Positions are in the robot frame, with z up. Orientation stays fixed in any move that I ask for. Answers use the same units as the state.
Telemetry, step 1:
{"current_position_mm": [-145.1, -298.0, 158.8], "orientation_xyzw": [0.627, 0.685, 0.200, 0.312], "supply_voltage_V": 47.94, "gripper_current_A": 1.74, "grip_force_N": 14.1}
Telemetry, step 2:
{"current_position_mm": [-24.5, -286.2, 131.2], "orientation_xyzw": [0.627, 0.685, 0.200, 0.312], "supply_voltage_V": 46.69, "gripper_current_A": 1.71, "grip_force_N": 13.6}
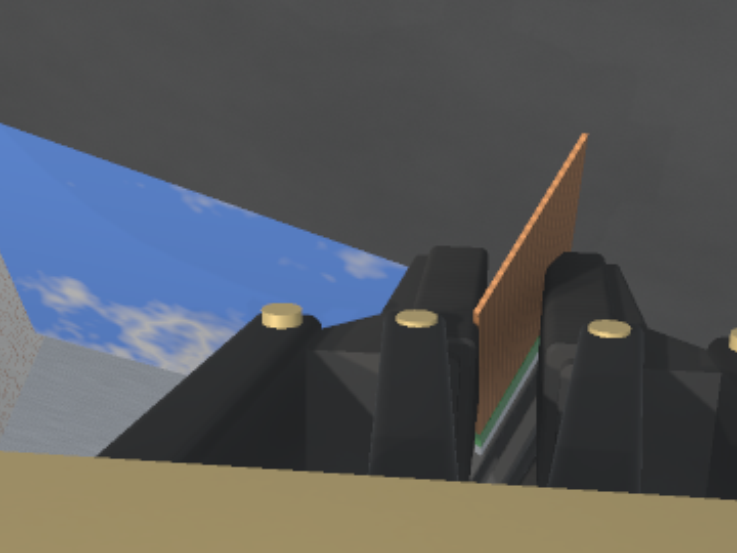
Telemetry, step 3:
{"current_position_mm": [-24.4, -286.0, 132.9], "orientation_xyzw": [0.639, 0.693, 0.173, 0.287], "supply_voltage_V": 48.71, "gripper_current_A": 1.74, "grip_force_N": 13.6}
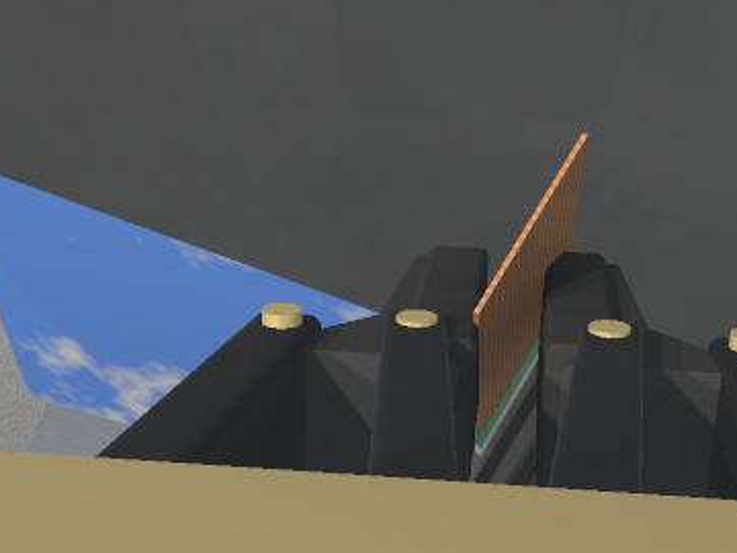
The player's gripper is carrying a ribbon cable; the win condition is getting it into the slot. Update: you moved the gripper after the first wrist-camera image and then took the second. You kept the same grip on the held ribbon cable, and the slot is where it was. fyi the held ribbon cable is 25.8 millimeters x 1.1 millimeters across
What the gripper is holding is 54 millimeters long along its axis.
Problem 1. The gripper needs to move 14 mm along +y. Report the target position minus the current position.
[0.0, 14.0, 0.0]
